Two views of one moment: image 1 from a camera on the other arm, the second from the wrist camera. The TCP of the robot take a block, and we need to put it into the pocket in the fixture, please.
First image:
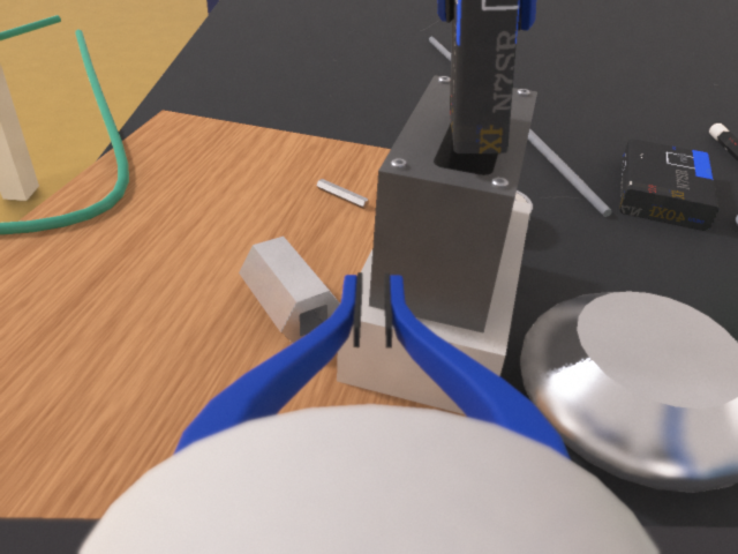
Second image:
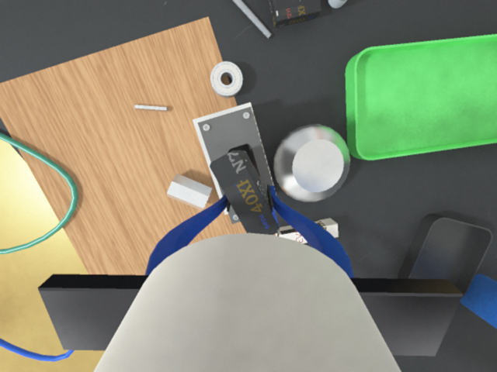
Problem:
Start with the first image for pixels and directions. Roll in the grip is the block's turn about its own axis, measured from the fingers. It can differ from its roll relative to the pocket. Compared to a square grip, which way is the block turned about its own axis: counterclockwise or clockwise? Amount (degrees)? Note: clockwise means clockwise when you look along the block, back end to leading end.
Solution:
29.2° counterclockwise

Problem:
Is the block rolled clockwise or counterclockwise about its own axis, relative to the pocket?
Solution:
Counterclockwise

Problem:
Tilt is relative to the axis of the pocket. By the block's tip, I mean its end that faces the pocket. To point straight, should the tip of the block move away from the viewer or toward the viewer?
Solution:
away

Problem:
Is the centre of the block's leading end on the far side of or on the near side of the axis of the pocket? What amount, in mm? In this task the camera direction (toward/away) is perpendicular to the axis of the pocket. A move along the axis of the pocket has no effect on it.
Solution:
3.5 mm to the near side

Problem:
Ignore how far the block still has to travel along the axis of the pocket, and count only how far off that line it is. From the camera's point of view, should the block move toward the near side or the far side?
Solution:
Toward the far side.

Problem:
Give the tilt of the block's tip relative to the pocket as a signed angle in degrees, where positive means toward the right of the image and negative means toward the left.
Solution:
+6.7°

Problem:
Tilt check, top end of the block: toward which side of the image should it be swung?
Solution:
Right

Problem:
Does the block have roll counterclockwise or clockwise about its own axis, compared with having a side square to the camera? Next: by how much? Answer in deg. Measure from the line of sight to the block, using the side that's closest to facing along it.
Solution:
4.8° counterclockwise
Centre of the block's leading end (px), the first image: [476, 129]
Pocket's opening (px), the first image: [473, 137]
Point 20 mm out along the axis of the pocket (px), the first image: [482, 83]
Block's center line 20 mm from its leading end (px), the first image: [479, 70]
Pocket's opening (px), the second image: [247, 176]
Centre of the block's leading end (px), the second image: [250, 181]
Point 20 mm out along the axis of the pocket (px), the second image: [250, 181]
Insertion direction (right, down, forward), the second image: [-0.10, -0.21, 0.97]
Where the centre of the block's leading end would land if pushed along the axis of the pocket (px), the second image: [249, 180]
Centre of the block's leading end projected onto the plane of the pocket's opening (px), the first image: [473, 141]

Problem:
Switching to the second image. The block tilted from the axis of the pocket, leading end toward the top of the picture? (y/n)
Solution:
No

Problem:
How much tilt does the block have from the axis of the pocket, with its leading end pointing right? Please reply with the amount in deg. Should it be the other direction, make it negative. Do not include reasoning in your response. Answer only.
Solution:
+8.6
